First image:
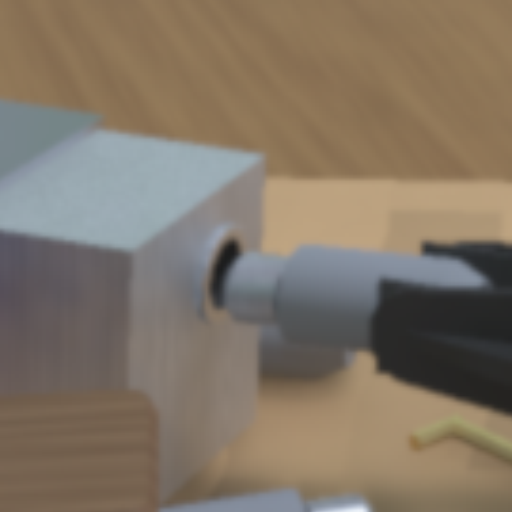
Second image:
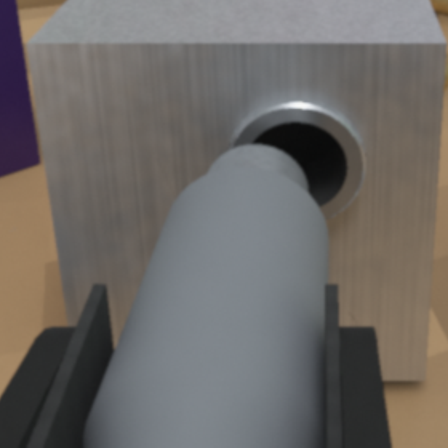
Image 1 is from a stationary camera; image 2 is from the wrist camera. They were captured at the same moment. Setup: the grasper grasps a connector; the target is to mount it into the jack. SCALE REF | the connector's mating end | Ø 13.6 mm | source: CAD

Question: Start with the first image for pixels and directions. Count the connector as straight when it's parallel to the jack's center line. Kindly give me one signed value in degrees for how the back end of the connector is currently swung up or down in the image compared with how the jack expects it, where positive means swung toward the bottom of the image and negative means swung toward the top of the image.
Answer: -3°
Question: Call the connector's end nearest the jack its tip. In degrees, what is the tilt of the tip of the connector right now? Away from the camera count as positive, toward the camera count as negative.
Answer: +2°
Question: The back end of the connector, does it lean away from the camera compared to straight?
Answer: No
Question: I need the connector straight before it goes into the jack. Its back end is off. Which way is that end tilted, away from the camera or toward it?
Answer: Toward the camera.
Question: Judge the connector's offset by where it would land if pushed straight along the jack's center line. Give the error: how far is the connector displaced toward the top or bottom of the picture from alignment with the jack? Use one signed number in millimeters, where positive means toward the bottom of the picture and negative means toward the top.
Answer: +2 mm
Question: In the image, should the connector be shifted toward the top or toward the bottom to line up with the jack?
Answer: Toward the top
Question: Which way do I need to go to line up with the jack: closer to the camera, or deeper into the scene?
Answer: Deeper into the scene.
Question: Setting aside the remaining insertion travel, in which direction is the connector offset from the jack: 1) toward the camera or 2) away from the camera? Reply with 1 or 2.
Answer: 1
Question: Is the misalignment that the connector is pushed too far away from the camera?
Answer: No
